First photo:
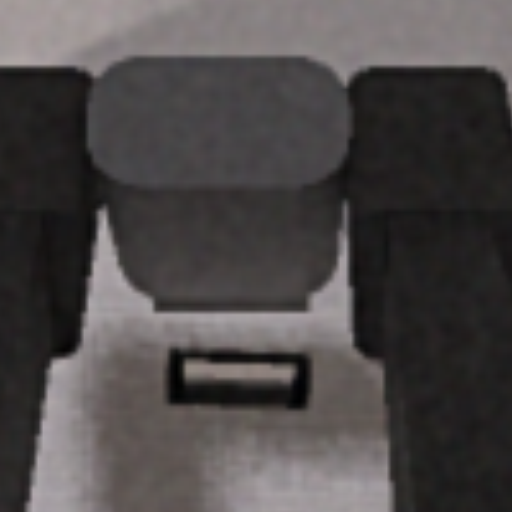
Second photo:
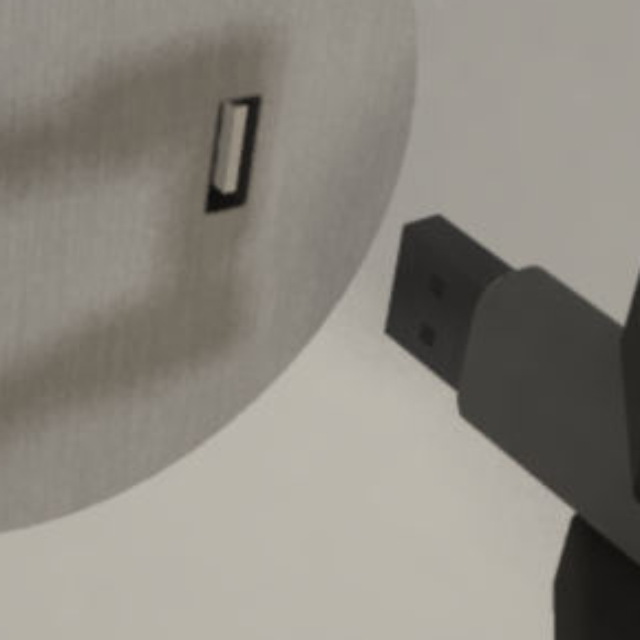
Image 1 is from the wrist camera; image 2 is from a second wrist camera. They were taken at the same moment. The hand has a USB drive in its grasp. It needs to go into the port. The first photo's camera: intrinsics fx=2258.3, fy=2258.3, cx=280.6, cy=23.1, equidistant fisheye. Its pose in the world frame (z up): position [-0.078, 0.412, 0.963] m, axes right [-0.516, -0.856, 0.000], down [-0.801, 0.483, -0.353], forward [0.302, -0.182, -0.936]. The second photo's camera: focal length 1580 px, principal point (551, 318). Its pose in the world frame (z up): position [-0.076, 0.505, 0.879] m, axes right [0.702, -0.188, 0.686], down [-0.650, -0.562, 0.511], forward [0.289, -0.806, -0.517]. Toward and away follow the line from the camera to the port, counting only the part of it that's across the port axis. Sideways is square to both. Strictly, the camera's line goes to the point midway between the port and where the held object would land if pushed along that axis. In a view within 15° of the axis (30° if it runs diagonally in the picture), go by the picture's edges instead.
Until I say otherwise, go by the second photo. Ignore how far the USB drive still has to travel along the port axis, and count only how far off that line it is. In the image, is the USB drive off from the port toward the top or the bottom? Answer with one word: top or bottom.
top

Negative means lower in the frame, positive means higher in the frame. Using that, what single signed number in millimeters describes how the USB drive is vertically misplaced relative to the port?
+1.5 mm

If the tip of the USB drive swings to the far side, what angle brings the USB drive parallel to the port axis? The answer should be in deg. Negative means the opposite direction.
0

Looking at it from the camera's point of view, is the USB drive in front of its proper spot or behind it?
behind

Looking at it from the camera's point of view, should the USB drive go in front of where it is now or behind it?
front
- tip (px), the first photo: (232, 285)
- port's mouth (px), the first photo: (237, 379)
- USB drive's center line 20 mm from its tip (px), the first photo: (226, 215)
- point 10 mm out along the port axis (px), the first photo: (235, 354)
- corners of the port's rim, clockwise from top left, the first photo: (168, 349), (309, 354), (307, 409), (165, 403)
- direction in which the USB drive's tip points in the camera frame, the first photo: [0.00, 0.35, 0.94]
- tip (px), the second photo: (410, 273)
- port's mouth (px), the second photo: (232, 155)
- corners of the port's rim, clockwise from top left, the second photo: (219, 102), (261, 95), (245, 204), (204, 214)
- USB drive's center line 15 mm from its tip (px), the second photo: (521, 359)
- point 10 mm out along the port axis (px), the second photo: (293, 203)
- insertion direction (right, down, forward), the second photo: [-0.69, -0.51, 0.52]
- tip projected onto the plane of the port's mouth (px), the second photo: (252, 150)
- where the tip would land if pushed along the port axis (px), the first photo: (238, 353)
